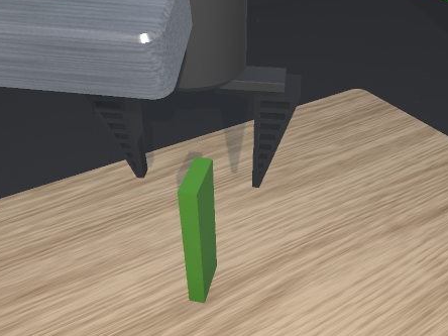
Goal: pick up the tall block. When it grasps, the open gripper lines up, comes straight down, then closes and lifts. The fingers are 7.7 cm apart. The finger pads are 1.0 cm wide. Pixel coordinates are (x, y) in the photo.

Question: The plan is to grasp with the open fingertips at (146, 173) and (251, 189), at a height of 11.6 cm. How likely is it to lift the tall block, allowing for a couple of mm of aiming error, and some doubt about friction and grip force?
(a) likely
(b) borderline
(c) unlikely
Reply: b
